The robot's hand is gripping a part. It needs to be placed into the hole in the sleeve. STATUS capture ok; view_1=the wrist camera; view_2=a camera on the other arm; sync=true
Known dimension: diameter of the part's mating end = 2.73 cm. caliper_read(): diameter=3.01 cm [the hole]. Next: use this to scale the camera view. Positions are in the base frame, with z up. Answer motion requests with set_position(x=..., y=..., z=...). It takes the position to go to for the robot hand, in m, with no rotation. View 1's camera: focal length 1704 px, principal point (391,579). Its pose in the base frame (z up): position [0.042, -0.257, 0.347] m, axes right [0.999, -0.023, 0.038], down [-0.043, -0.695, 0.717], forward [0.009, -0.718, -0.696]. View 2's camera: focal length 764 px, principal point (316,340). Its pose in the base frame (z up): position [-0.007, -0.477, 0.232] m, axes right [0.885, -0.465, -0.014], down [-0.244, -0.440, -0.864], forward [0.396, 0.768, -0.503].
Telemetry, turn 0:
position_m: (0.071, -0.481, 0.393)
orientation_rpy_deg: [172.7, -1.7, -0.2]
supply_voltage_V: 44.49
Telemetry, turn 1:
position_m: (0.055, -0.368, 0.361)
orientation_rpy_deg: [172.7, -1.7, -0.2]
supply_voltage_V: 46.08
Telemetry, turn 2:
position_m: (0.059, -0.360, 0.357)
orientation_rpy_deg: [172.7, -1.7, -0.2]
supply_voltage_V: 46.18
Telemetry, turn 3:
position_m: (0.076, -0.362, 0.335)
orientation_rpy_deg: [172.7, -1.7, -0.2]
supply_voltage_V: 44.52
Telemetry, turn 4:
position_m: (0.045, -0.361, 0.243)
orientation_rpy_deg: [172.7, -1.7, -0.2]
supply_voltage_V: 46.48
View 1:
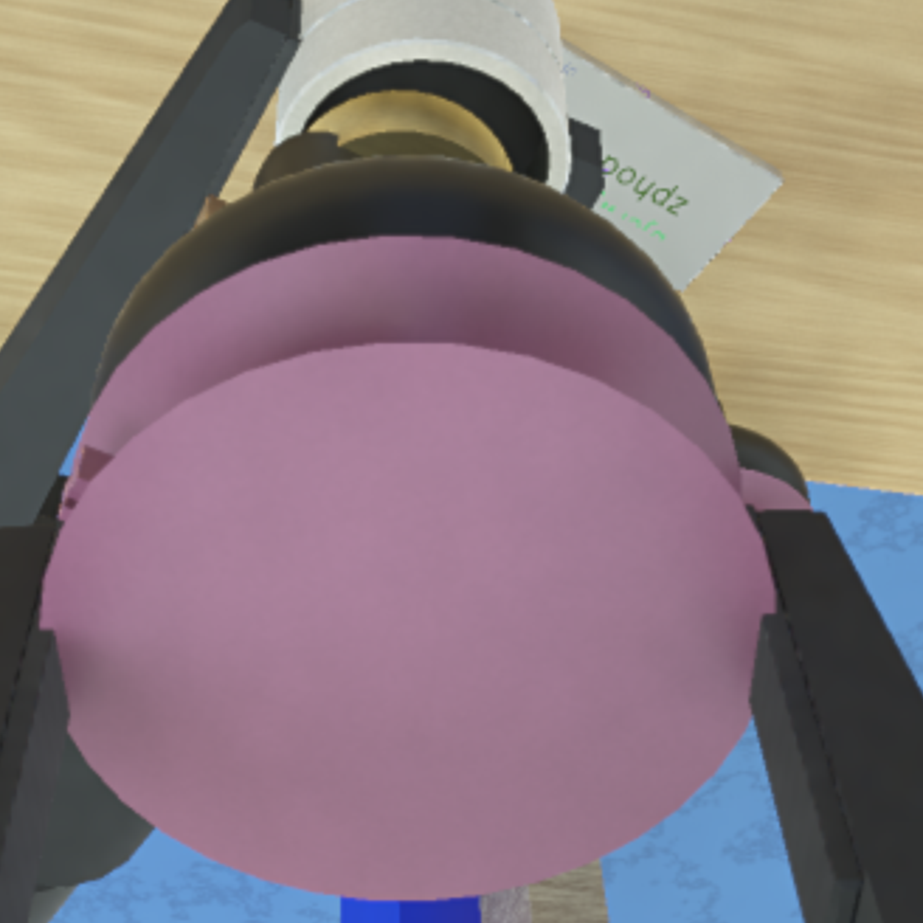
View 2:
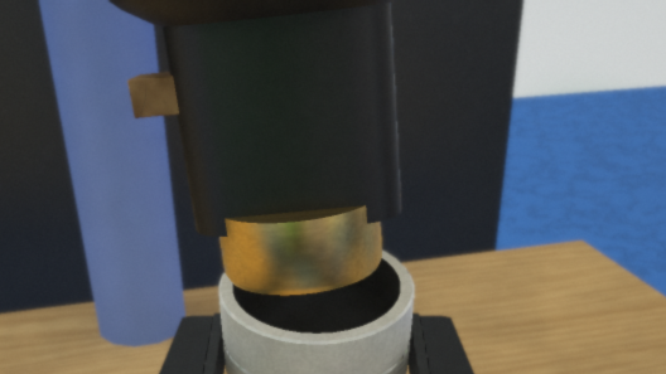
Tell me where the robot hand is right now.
(0.045, -0.361, 0.243)
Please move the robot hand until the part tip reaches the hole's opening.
set_position(x=0.048, y=-0.360, z=0.239)
